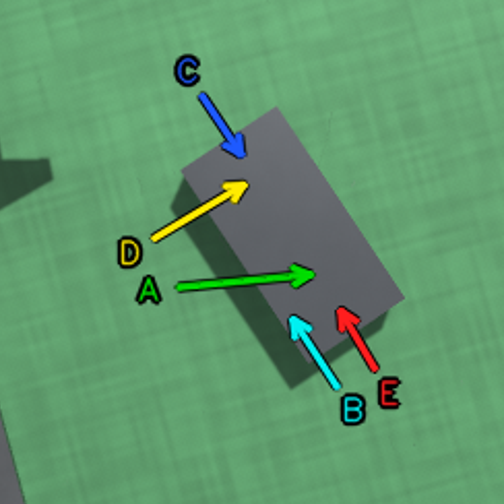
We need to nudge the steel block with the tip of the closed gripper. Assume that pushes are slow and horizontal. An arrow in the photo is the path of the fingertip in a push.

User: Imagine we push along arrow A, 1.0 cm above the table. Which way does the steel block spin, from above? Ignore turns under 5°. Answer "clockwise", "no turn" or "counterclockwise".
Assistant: counterclockwise
